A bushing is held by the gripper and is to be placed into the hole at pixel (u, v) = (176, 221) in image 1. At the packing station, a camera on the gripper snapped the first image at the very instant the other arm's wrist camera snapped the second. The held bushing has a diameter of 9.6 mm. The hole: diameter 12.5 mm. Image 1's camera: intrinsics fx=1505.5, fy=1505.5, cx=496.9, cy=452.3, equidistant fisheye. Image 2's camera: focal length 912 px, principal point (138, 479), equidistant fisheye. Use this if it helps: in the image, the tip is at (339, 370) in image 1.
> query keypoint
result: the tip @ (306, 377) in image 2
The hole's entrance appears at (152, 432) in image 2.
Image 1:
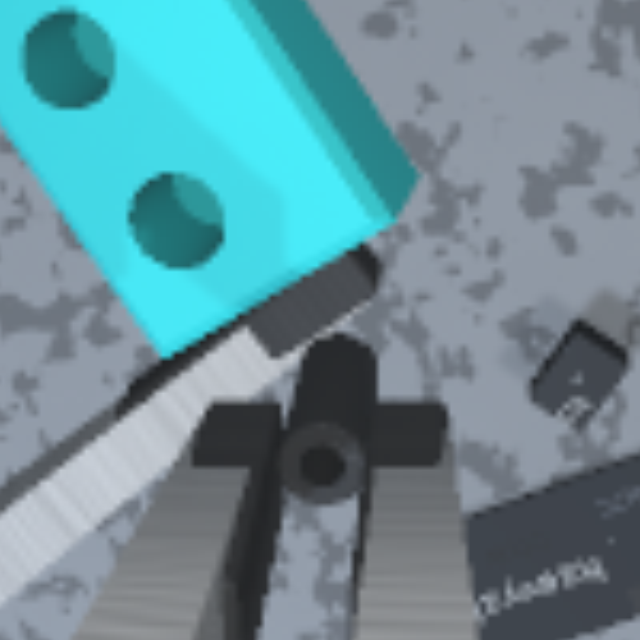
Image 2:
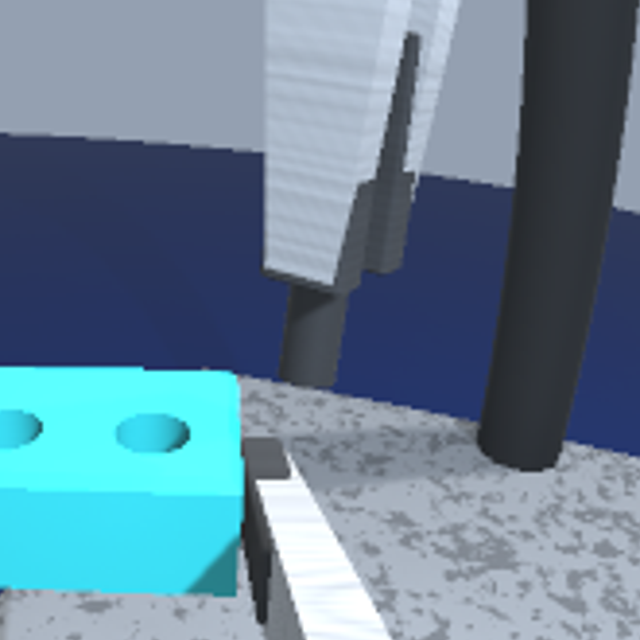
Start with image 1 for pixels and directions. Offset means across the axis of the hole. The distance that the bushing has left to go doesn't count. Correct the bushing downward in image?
No

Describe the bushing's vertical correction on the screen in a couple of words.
Move it up

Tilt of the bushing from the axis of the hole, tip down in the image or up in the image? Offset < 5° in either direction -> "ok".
ok

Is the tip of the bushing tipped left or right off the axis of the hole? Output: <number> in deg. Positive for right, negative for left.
-7.5

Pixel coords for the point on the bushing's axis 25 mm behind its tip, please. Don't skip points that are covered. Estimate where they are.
(322, 461)

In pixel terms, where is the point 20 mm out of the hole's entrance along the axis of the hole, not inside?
(123, 275)

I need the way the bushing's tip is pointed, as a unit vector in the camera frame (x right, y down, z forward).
[-0.03, -0.44, 0.90]

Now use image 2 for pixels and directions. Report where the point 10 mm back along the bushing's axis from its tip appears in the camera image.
(314, 320)

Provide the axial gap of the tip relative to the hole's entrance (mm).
6 mm

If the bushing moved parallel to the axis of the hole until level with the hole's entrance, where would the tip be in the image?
(303, 408)

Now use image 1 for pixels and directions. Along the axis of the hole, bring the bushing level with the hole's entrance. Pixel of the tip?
(348, 352)
